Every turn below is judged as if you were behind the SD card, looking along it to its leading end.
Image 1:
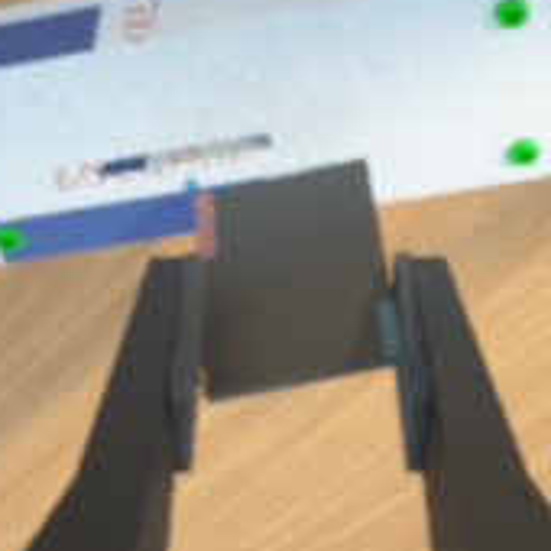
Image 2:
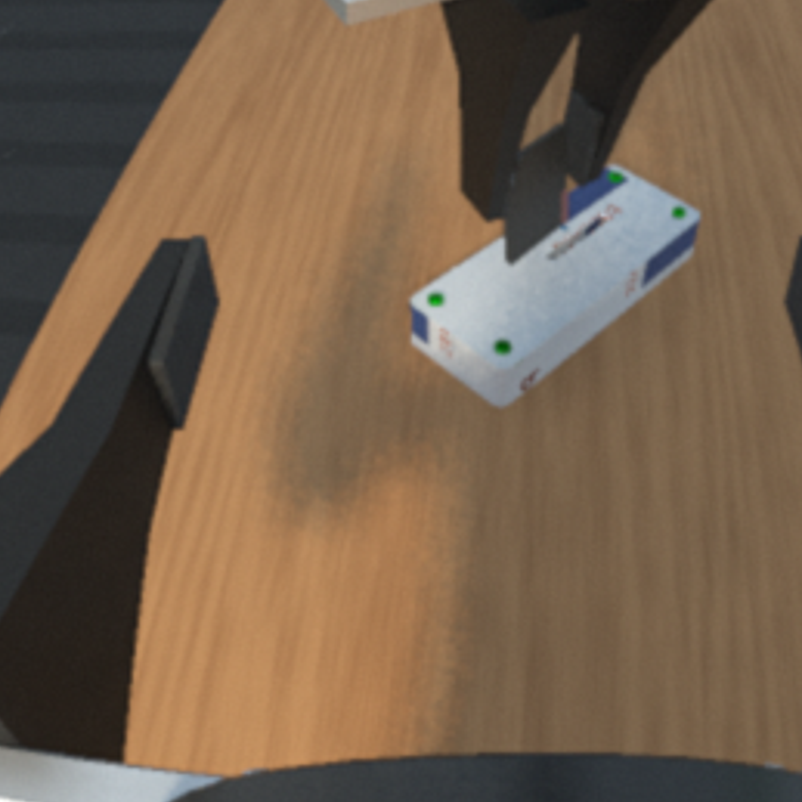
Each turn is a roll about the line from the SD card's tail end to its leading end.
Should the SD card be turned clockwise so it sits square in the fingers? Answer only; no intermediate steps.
Yes
